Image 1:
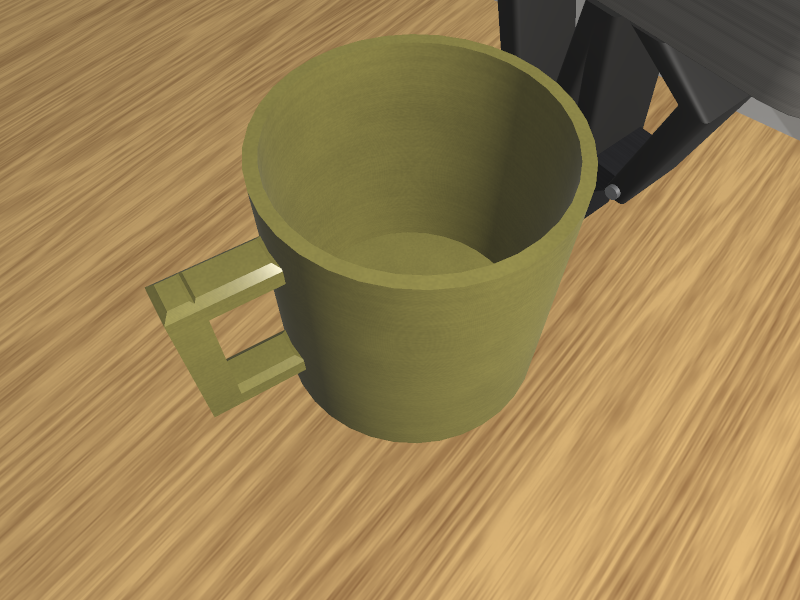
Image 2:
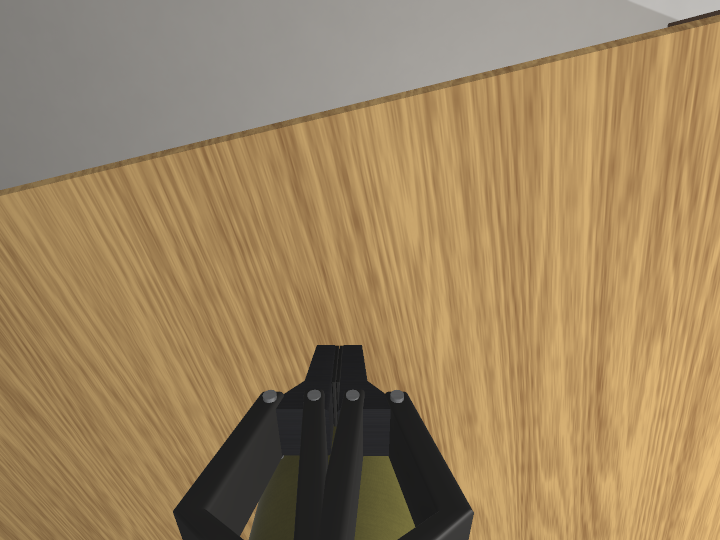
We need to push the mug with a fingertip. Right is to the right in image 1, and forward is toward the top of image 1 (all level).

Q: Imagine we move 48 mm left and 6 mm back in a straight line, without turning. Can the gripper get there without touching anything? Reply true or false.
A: false
